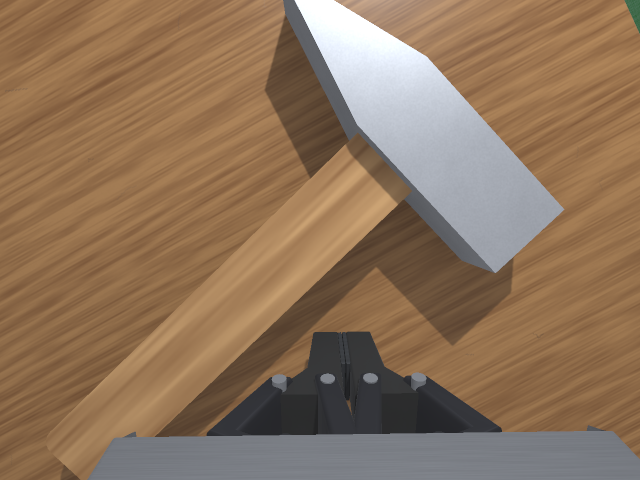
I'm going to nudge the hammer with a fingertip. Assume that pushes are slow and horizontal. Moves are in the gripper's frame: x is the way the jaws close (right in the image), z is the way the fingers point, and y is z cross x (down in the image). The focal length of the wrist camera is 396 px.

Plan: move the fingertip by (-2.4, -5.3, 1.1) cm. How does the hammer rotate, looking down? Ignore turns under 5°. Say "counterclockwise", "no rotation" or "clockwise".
clockwise

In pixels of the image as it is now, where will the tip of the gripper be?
(279, 212)

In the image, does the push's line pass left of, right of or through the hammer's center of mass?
Left of it
